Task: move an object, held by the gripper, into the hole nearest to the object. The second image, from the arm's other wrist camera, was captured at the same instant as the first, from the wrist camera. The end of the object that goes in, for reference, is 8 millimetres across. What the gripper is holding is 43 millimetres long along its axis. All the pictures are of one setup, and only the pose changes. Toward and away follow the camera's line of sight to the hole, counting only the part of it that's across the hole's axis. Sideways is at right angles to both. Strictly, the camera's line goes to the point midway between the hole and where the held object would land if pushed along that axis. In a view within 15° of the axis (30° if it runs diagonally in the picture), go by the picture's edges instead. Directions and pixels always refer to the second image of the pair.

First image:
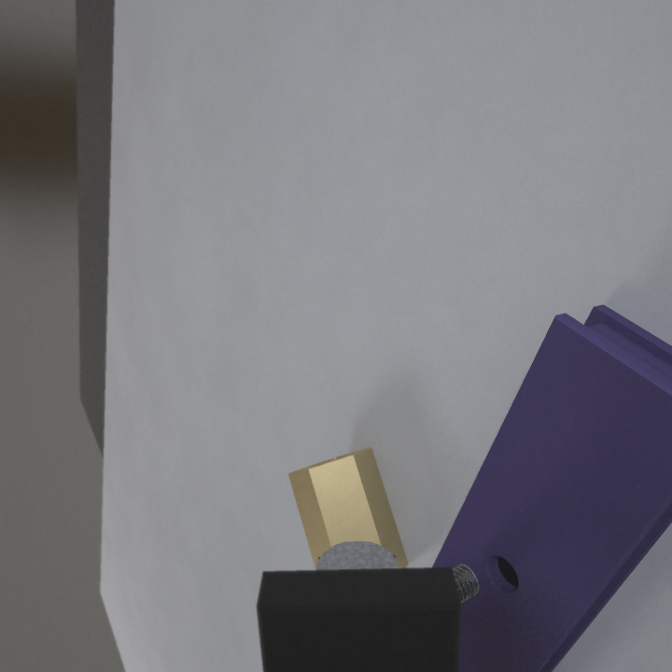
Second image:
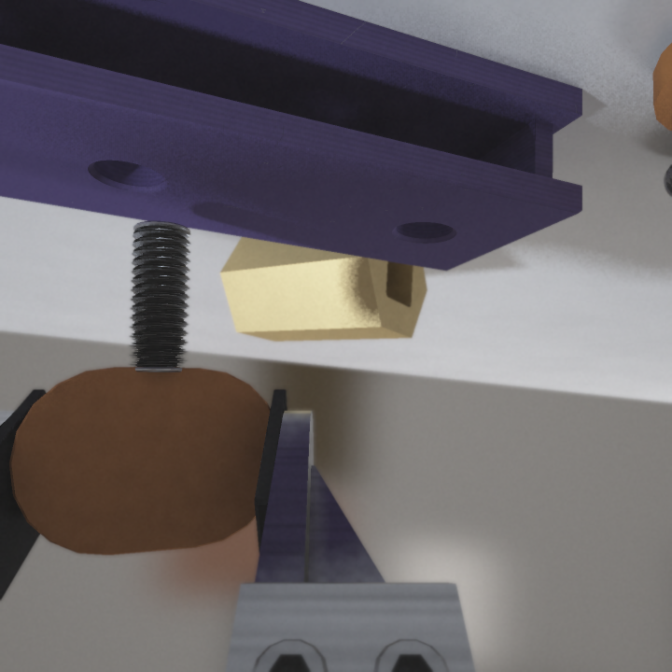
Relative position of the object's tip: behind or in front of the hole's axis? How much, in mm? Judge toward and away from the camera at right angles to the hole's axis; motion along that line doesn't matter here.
4.7 mm behind

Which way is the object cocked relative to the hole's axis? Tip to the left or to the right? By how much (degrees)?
5° left

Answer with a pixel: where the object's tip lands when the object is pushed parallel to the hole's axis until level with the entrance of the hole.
(165, 197)

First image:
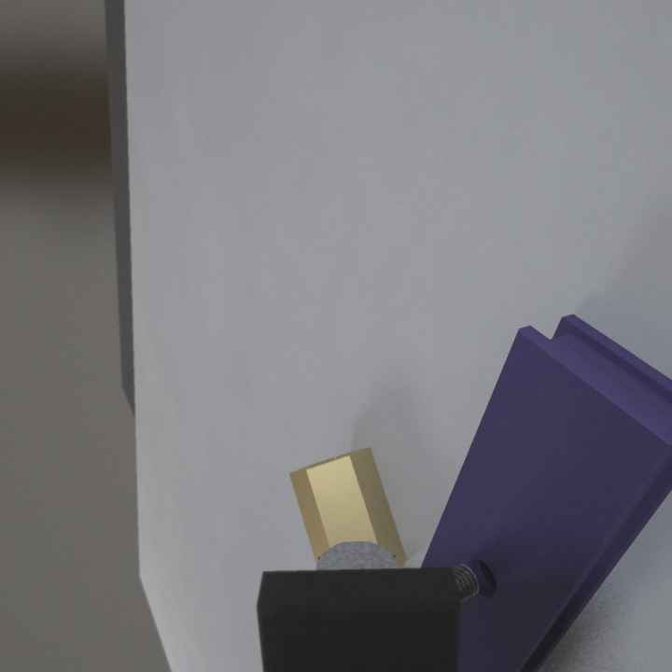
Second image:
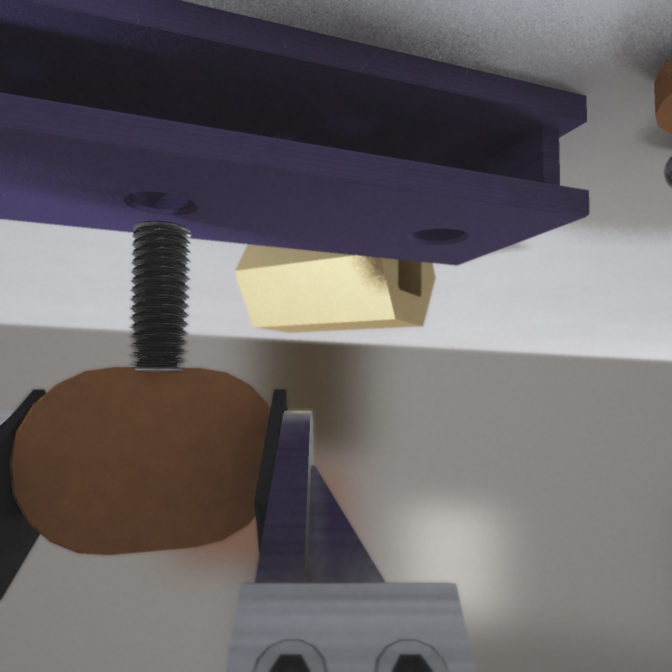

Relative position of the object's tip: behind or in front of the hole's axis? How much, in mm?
1.4 mm behind

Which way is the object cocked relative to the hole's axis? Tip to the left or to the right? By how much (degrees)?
1° left

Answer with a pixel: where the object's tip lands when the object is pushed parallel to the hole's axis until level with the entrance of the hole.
(163, 207)
